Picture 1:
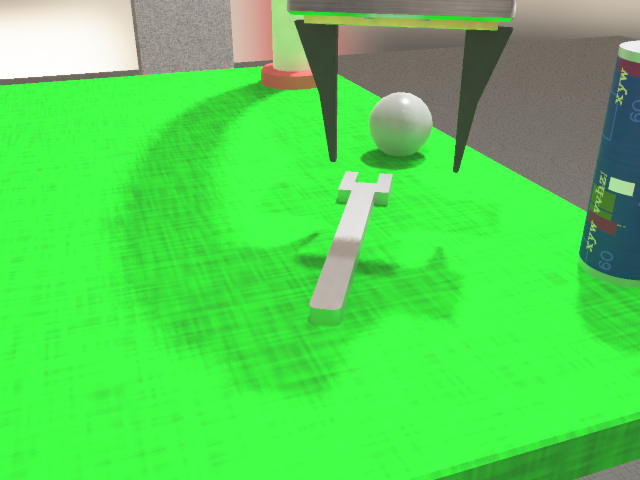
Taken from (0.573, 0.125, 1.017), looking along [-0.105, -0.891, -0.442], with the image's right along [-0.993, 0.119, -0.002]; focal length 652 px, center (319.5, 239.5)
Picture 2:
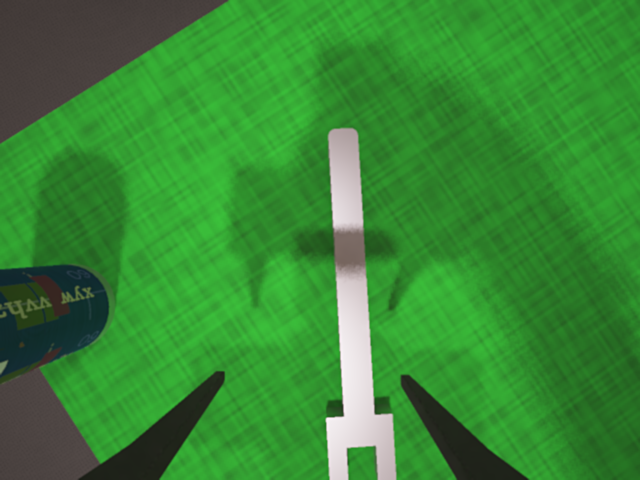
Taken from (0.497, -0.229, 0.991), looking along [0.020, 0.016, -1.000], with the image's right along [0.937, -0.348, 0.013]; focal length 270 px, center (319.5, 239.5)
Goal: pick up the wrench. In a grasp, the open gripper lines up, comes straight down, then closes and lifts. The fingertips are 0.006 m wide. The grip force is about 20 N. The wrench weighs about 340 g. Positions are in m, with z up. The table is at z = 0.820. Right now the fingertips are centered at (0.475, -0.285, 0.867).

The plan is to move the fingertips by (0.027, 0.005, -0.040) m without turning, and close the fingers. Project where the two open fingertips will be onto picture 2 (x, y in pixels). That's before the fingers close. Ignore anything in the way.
(286, 321) and (417, 324)

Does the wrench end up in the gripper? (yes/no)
yes
